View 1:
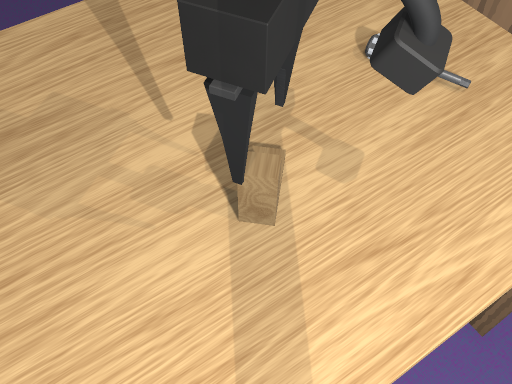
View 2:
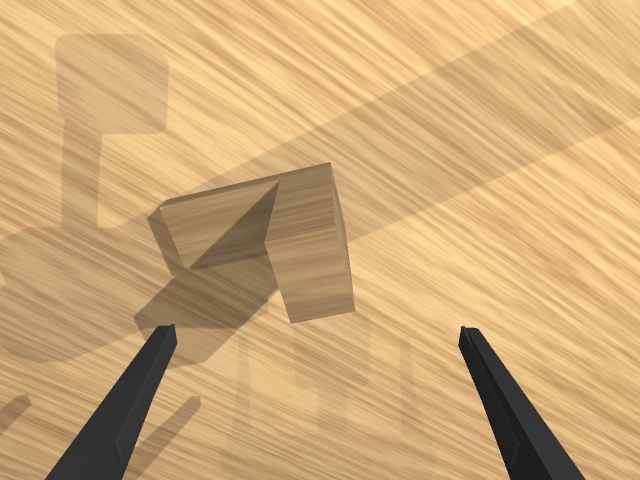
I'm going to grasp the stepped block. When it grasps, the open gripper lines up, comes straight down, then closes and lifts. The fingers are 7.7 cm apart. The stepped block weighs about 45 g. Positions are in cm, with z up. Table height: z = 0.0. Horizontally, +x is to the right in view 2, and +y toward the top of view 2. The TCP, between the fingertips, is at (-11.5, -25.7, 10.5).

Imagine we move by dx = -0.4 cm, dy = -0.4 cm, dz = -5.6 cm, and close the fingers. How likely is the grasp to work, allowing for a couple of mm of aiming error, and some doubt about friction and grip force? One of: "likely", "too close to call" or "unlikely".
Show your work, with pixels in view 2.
Open fingertips: (209, 250) and (408, 252)
Their height above the table: 4.9 cm
Way in: clear.
The fingers overlap it by 2.5 cm from their tips.
Width at the pads: 2.5 cm
Once gripped, the pads press on it about 10° from head-on.
Weight: about 45 g
Center of mass: (290, 229), 1.1 cm horizontally from the middle of where it's gripped
The pads can hold that.
Answer: likely

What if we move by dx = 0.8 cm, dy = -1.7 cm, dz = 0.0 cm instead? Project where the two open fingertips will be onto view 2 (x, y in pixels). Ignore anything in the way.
(210, 380) and (477, 382)

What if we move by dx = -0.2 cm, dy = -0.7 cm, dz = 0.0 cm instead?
(173, 353) and (449, 355)
